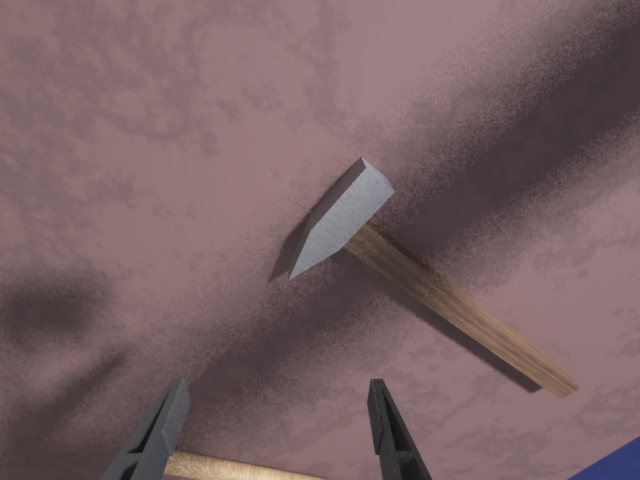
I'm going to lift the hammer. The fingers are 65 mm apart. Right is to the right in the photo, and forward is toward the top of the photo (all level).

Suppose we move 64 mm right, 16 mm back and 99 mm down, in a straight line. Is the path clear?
No.

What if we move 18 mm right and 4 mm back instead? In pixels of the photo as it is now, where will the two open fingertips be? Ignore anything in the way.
(239, 397) and (415, 397)

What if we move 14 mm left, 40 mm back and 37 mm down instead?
(199, 377) and (325, 377)

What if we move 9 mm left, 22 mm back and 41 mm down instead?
(204, 346) and (334, 346)
